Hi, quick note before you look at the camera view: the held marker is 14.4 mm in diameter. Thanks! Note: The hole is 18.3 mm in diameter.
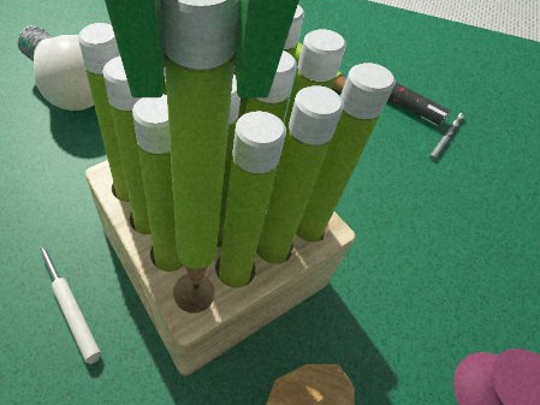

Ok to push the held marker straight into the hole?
Yes. It's lined up and straight, so push it straight in.
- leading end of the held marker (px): (195, 287)
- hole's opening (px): (193, 292)
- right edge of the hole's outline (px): (214, 292)
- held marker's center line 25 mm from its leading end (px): (196, 261)
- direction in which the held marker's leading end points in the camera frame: [0.00, 0.63, 0.78]
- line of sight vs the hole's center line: 22 deg
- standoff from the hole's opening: 7.0 mm
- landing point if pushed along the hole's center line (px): (195, 294)
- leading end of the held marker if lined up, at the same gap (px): (194, 286)
